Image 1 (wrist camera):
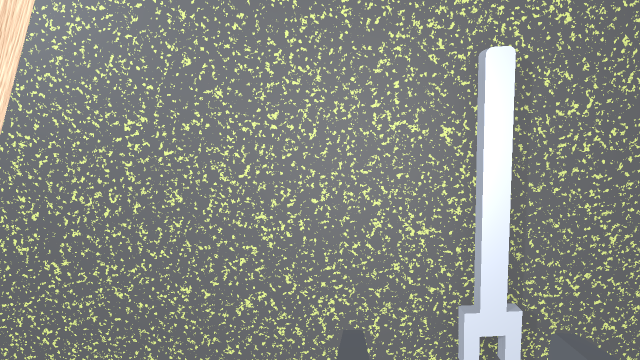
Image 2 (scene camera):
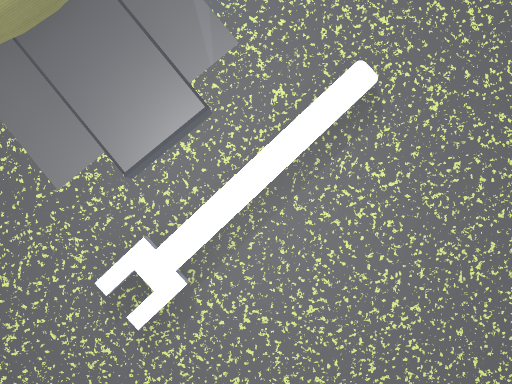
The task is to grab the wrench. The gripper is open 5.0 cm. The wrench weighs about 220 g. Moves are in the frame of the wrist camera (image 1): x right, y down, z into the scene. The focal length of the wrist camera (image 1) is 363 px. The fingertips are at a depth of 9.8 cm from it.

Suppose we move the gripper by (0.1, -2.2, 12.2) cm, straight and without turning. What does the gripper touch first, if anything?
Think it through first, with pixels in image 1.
Path of the gripper's tip: (455, 350) to (382, 219)
Height above the table: 11.7 cm to -0.8 cm
After 11.7 cm, a finger hits the table at (434, 215).
Answer: The table

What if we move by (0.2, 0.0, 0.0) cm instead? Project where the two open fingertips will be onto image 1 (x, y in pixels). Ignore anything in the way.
(369, 348) and (555, 351)

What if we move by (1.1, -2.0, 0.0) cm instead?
(402, 273) and (589, 276)

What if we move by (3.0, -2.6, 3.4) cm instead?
(433, 233) and (571, 235)

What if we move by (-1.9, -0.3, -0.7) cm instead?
(289, 349) and (490, 352)
